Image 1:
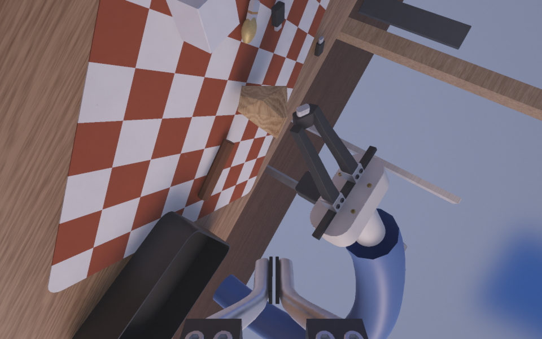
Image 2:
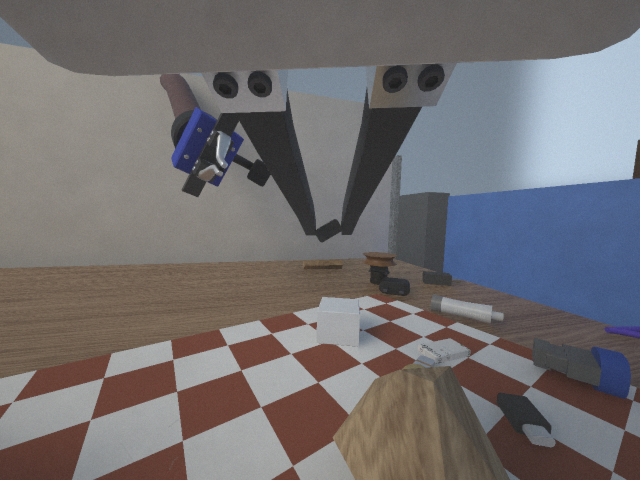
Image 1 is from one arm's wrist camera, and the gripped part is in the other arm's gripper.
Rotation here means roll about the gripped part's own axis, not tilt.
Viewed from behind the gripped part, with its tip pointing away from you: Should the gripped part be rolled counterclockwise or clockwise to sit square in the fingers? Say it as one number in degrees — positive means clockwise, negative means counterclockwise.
30
